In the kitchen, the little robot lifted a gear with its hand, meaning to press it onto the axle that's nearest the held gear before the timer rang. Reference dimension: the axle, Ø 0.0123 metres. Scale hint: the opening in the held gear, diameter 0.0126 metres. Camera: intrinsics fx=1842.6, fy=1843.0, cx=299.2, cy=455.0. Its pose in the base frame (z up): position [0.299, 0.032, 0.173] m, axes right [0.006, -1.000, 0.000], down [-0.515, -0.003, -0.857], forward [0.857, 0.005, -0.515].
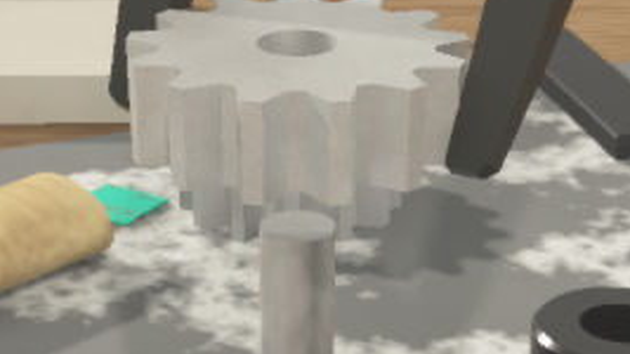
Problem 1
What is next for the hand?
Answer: It's lined up and straight, so slide it straight on.

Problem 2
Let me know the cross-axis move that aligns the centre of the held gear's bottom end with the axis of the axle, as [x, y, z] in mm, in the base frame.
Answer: [-0.1, 0.0, 0.0]

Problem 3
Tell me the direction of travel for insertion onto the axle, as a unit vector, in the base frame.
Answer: [0.00, 0.00, -1.00]

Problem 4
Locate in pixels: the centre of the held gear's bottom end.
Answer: (297, 140)

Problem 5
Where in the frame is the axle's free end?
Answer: (297, 225)

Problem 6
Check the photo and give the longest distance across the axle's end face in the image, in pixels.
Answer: 76 px

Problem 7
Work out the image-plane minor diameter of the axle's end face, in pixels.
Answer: 31 px

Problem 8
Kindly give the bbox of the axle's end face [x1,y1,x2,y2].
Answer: [259, 210, 335, 241]

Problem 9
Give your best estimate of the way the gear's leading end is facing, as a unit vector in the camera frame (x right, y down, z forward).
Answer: [0.00, 0.86, 0.52]

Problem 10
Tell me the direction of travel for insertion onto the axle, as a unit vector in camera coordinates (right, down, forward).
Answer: [0.00, 0.86, 0.52]

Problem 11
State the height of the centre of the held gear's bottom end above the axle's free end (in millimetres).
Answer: 14.6 mm

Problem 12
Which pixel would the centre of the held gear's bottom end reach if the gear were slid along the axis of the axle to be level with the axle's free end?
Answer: (297, 225)

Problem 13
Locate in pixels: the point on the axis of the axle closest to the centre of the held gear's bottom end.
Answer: (297, 140)
